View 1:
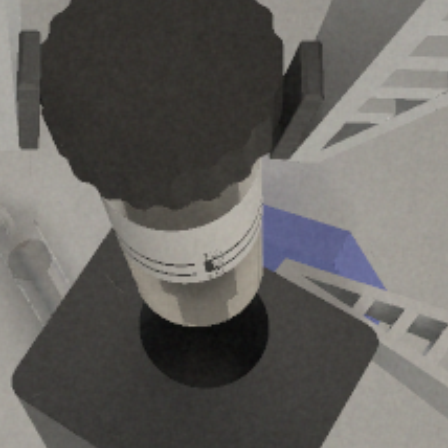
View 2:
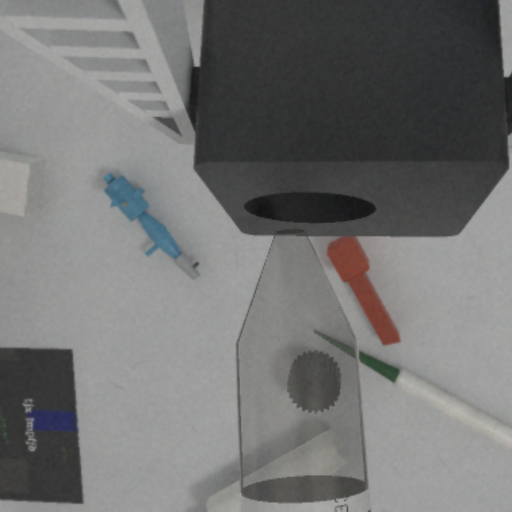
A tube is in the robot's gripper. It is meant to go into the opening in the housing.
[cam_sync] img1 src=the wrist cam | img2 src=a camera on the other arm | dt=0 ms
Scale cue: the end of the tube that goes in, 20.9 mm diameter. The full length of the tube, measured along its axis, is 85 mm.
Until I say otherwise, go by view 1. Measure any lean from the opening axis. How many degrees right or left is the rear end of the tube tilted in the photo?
5° left.
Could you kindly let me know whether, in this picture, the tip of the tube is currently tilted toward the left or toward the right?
The tip is tilted toward the right.
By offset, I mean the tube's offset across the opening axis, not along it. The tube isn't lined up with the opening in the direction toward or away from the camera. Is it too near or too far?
Too far
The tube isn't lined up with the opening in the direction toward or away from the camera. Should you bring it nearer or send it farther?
Nearer
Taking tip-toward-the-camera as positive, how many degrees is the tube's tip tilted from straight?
-2 degrees
